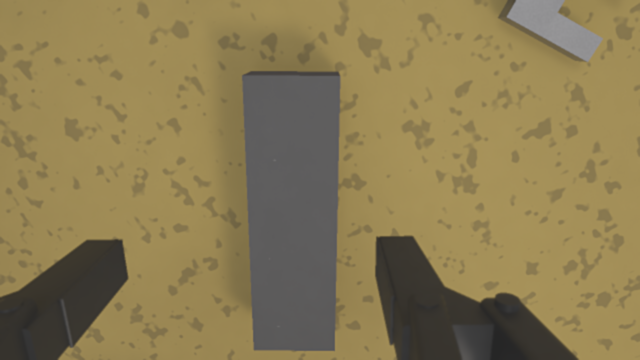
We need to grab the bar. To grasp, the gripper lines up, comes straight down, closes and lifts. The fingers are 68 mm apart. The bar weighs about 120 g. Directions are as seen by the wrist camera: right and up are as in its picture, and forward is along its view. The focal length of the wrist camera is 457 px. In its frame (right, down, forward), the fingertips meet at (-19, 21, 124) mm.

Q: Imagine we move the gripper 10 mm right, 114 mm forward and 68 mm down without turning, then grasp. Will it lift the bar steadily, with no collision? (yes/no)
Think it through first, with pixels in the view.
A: Open fingertips: (237, 351) and (368, 349)
Their height above the table: 12 mm
Way in: clear.
Between the pads: nothing. They close 4 mm to the side of it.
Answer: no

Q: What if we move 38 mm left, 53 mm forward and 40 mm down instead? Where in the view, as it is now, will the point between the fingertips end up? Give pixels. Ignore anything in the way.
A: (174, 336)

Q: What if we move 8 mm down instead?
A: (250, 285)

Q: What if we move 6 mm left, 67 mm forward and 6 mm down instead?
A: (259, 245)

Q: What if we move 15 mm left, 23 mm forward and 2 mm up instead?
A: (213, 239)

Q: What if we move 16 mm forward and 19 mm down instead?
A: (258, 310)

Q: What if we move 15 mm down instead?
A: (249, 314)
